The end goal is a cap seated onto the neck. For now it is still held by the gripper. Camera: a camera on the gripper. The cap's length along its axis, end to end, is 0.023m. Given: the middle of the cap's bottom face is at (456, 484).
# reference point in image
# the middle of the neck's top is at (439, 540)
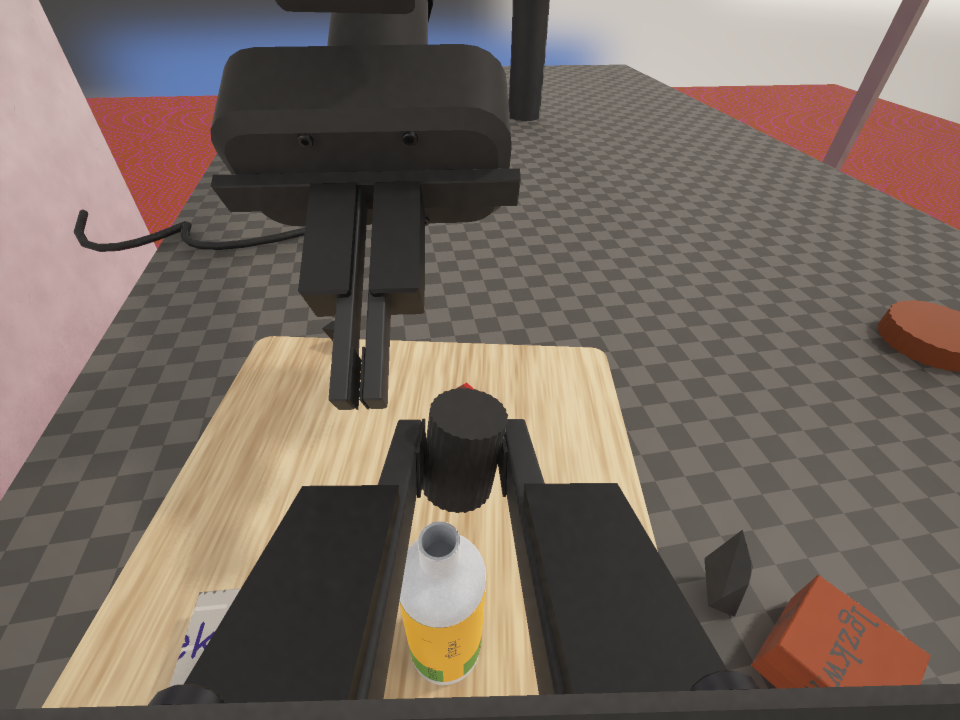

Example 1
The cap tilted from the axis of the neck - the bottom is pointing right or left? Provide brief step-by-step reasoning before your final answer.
Bottom at (456, 484)
20 mm back along its center line: (467, 421)
If it were straight, that would be at (455, 430)
The difference has a component of 12.7 px right
At about 4.65 px/mm, that's 12.7 / 4.65 = 2.7 mm
Its top leans asin(2.7 / 20) = 8° that way, so its bottom points left
Answer: Left

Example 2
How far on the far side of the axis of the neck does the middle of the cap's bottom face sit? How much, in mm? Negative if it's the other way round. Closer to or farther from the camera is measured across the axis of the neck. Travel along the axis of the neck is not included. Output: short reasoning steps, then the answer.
Bottom at (456, 484), neck at (439, 540)
Gap along the axis ≈ 14.8 mm
Pushed straight on, it lands at (456, 516)
Its miss has a component of 22.9 px to the far side
Scale that way ≈ 3.63 px/mm
Offset = 22.9 / 3.63 = 6.3 mm
Answer: 6.3

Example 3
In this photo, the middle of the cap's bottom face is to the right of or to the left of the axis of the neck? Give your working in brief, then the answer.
Bottom at (456, 484), neck at (439, 540)
Gap along the axis ≈ 14.8 mm
Pushed straight on, it lands at (456, 516)
Its miss has a component of 18.7 px right
Scale that way ≈ 3.92 px/mm
Offset = 18.7 / 3.92 = 4.8 mm
Answer: Right

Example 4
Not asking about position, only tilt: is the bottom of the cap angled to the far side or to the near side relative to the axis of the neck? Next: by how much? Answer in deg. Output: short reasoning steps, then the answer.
Bottom at (456, 484)
20 mm back along its center line: (467, 421)
If it were straight, that would be at (455, 430)
The difference has a component of 9.5 px to the far side
At about 3.59 px/mm, that's 9.5 / 3.59 = 2.6 mm
Its top leans asin(2.6 / 20) = 7° that way, so its bottom points to the near side
Answer: 7 degrees to the near side

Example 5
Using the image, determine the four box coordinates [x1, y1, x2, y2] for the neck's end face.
[417, 520, 460, 561]

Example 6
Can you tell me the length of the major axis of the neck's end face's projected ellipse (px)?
43

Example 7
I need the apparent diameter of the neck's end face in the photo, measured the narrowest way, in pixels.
40

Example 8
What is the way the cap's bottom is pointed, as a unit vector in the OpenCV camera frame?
[-0.15, 0.82, 0.55]

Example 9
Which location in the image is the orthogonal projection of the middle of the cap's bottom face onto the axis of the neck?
(436, 508)

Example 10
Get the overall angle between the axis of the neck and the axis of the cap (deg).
11
